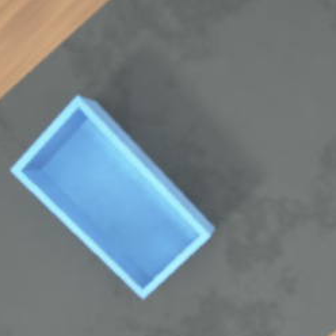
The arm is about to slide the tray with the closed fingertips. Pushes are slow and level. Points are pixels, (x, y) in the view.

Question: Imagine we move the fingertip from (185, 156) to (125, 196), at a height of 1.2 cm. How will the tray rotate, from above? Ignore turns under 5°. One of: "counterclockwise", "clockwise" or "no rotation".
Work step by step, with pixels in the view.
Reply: In the view, it goes mostly left.
The center of mass is at (121, 200).
The push's line passes through the center of mass.
Pushing left, through the center of mass, slides it with almost no turn.
Answer: no rotation
